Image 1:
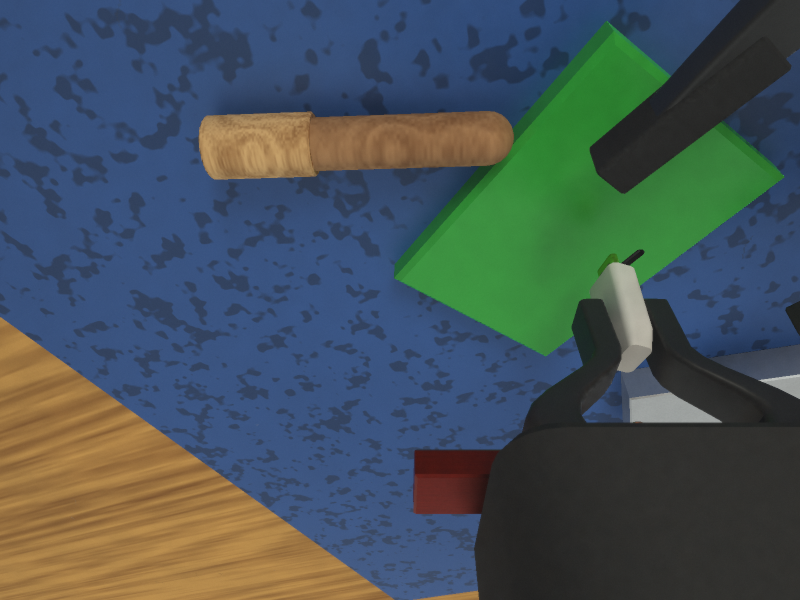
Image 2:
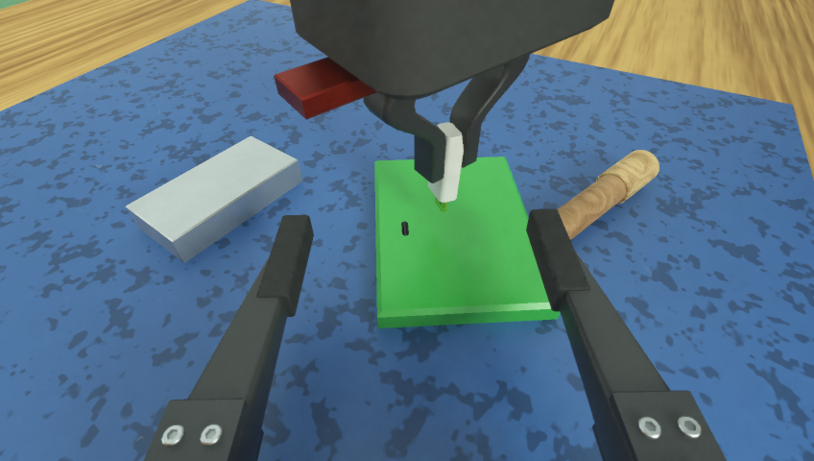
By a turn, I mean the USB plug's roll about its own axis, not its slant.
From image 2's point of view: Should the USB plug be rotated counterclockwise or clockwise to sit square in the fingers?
counterclockwise

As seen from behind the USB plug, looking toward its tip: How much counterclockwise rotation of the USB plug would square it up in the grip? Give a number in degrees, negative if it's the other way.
+15

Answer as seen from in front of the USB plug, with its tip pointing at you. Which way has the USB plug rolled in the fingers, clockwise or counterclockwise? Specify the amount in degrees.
15° counterclockwise

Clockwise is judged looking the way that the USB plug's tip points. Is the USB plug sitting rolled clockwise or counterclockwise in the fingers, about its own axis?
clockwise
